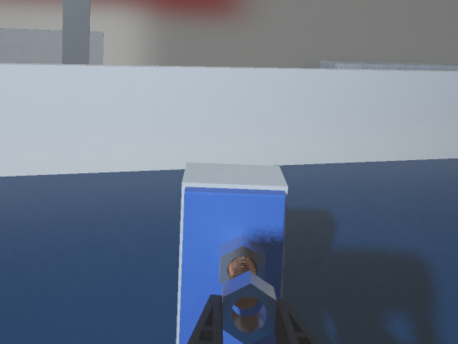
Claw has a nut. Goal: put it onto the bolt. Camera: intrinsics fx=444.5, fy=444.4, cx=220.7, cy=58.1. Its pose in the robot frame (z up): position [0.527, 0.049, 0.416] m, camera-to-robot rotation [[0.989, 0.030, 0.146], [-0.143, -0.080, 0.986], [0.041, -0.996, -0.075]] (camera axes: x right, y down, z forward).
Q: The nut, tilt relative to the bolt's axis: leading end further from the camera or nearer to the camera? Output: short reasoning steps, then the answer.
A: If it were straight, the nut would be seen about 33° from end-on
It's seen about 28° from end-on
Its back end leans 33 - 28 = 5° nearer to the camera, so its leading end points further from the camera
So: Further
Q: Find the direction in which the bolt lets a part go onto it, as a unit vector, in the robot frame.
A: [0.14, 0.99, 0.00]
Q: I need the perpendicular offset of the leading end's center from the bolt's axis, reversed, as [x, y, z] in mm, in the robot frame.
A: [-0.7, 0.1, 0.0]
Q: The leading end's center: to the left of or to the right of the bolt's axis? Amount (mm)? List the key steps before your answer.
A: Leading end at (247, 299), bolt at (244, 295)
Gap along the axis ≈ 2.3 mm
Pushed straight on, it lands at (246, 295)
Its miss has a component of 1.8 px to the right
Scale that way ≈ 2.6 px/mm
Offset = 1.8 / 2.6 = 0.7 mm
So: 0.7 mm right
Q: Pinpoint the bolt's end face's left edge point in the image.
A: (229, 297)
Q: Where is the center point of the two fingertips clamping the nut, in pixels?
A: (247, 309)
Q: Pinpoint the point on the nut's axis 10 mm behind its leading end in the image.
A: (248, 314)
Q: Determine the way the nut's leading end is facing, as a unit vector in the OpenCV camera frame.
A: [0.00, 0.02, 1.00]
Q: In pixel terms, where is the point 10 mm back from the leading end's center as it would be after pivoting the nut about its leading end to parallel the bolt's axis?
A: (248, 316)
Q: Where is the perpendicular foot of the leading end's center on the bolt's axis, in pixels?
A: (245, 299)
